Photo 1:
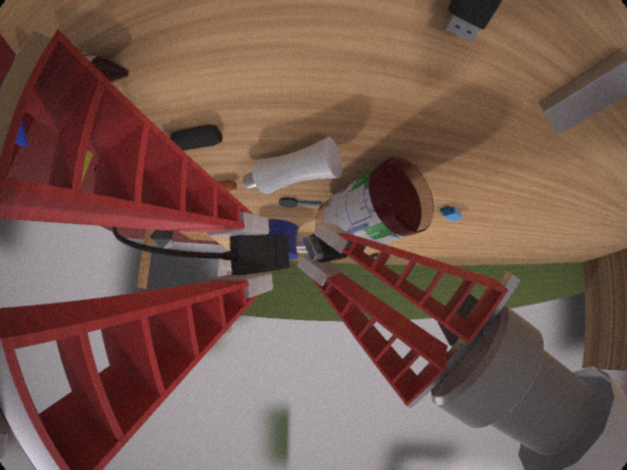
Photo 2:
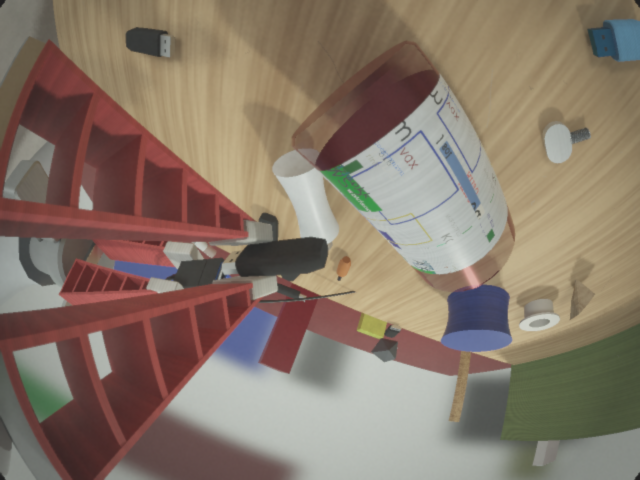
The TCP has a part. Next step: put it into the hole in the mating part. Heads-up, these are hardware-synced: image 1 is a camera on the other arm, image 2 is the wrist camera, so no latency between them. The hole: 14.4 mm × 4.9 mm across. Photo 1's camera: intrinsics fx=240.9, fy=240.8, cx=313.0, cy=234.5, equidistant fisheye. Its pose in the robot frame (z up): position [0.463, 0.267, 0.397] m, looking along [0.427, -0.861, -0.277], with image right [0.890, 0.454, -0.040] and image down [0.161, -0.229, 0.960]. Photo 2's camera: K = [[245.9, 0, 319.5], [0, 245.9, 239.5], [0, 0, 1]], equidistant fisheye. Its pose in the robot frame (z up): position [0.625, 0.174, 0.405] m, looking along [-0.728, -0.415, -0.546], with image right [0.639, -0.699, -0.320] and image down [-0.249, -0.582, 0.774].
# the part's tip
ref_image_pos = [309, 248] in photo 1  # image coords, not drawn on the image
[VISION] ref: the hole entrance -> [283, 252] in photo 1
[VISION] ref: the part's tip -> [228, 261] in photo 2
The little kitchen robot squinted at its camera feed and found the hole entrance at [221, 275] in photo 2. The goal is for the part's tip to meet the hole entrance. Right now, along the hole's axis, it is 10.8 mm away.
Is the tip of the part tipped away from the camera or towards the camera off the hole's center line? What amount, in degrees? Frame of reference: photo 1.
0.0°
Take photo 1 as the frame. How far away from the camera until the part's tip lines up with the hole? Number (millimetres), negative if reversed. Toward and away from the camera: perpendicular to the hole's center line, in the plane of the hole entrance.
9.5
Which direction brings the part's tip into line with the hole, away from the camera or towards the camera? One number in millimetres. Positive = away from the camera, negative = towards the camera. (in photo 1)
9.5
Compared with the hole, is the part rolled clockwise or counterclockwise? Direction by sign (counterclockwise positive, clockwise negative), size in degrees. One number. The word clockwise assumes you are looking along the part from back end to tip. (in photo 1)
-21.8
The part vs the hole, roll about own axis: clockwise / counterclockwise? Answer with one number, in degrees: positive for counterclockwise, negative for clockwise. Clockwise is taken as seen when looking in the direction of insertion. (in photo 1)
-21.8
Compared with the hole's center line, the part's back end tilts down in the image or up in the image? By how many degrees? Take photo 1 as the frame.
0.0°
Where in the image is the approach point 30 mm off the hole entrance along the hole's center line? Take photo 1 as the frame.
[313, 250]
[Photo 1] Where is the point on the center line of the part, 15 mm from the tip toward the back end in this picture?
[322, 247]
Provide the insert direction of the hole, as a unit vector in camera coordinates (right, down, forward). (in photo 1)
[-0.53, -0.02, -0.85]
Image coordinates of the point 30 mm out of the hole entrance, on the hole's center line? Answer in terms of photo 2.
[273, 272]
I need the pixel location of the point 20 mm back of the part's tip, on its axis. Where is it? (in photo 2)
[266, 258]
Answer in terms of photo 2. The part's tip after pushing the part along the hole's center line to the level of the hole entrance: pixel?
[211, 262]
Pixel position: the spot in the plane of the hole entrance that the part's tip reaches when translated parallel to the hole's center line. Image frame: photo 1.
[297, 248]
